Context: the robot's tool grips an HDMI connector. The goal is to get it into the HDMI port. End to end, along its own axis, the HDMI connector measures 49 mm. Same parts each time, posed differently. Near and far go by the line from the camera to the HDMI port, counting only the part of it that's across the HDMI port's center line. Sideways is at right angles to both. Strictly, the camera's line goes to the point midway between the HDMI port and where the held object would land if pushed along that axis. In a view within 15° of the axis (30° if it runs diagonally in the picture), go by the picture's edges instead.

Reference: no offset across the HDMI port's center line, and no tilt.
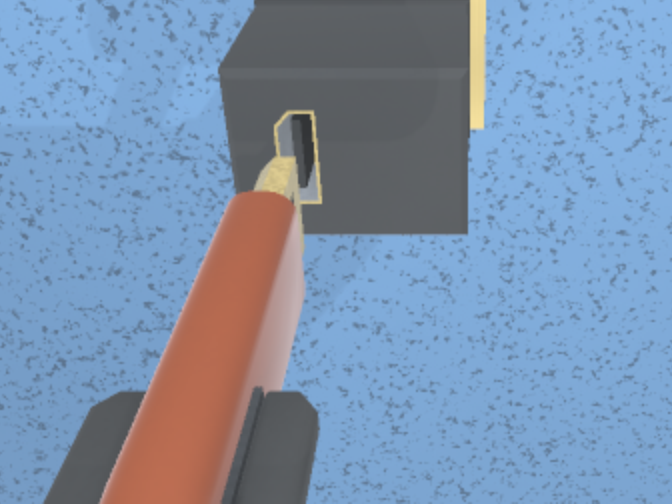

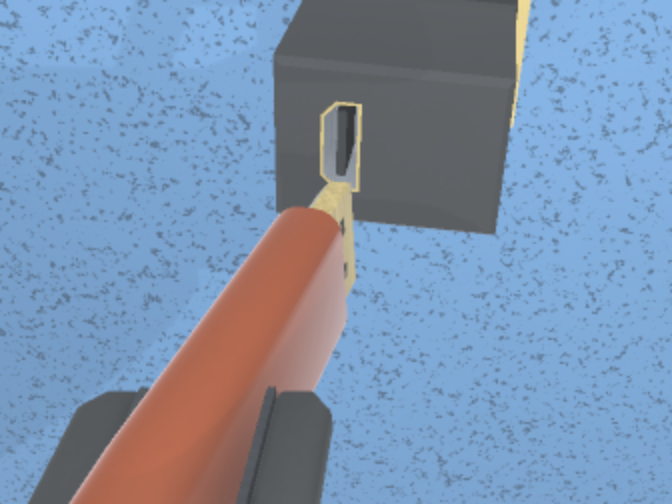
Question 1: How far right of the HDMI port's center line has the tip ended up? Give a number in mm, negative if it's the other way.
3
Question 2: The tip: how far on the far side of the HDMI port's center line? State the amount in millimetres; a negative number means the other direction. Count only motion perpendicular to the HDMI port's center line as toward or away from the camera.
2
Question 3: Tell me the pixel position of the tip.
(337, 229)
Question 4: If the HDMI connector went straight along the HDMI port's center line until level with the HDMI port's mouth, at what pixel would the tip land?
(355, 163)

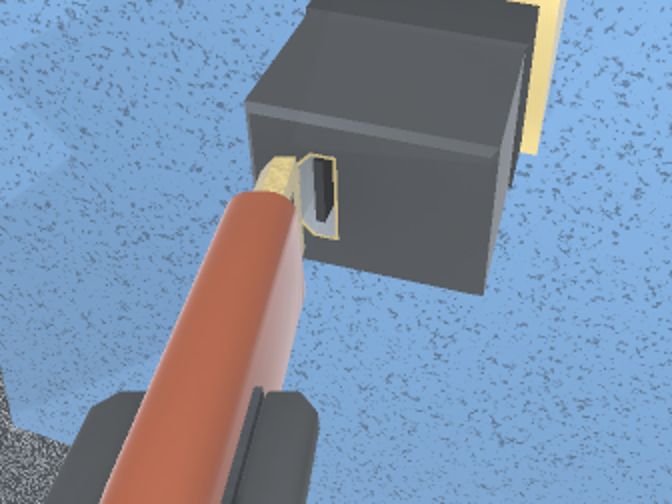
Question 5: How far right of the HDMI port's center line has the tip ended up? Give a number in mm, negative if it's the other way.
-4
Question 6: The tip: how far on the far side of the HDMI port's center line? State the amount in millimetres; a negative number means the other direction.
-2
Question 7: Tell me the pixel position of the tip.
(283, 202)
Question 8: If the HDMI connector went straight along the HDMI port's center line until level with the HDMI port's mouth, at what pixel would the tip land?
(298, 175)

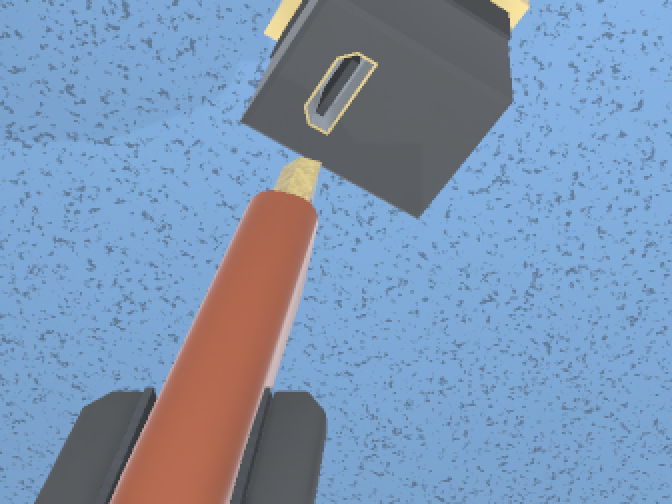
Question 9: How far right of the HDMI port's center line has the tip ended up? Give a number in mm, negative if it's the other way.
-1
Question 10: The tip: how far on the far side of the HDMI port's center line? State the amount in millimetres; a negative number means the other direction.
3
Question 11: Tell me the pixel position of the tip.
(295, 201)
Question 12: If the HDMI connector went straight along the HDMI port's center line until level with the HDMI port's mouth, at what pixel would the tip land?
(326, 106)

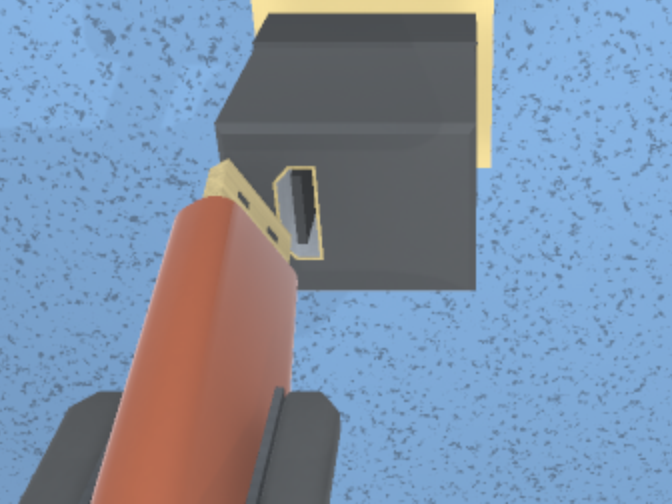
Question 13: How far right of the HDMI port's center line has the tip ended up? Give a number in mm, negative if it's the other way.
-7
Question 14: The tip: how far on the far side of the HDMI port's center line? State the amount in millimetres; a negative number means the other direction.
-2
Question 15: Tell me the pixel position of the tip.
(245, 205)
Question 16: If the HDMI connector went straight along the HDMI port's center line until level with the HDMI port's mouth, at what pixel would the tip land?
(251, 190)

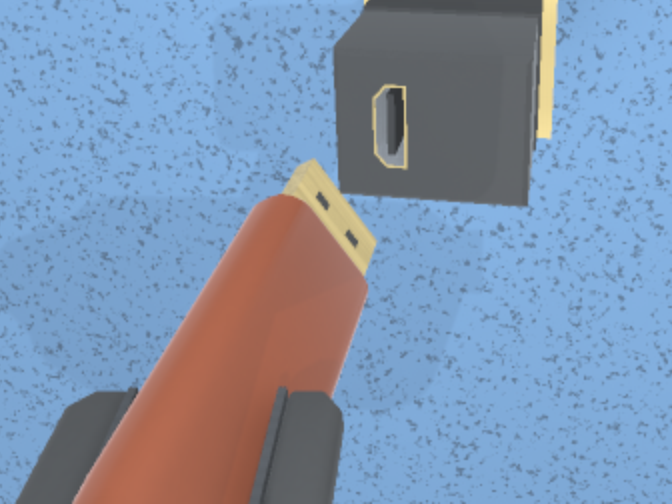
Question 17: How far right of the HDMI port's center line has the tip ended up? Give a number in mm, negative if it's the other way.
-2
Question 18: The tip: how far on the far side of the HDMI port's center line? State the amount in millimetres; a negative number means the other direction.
-4
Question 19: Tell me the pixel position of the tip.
(332, 205)
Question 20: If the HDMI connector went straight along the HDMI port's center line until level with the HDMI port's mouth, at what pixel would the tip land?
(389, 102)
